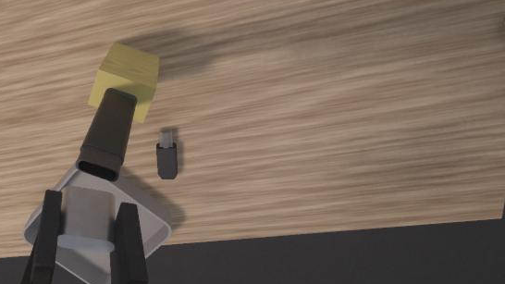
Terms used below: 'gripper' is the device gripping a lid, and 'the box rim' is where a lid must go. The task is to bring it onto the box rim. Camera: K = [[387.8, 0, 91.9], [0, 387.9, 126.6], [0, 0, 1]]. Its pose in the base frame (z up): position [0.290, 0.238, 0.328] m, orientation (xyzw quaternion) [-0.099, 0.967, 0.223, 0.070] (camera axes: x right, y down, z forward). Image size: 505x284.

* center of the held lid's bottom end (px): (88, 195)
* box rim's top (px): (96, 170)
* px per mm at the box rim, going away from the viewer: 1.9
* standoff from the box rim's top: 9 mm
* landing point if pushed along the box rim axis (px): (92, 183)

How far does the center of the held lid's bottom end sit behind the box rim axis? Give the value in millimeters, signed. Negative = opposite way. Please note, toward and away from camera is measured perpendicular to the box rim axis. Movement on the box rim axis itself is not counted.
8

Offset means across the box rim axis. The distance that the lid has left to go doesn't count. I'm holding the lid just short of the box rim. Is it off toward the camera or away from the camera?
It's off away from the camera.

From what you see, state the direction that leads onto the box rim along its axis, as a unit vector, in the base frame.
[0.00, 0.00, -1.00]

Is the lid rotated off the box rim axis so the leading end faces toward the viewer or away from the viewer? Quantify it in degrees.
toward, 16 degrees

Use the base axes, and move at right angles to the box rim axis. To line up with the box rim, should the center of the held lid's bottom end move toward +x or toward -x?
-x

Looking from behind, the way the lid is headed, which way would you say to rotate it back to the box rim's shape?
Clockwise.

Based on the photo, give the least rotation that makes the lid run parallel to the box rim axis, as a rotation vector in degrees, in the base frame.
[17, 10, 0]

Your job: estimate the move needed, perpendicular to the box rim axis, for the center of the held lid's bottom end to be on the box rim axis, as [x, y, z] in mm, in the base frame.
[-1.0, -7.6, 0.0]
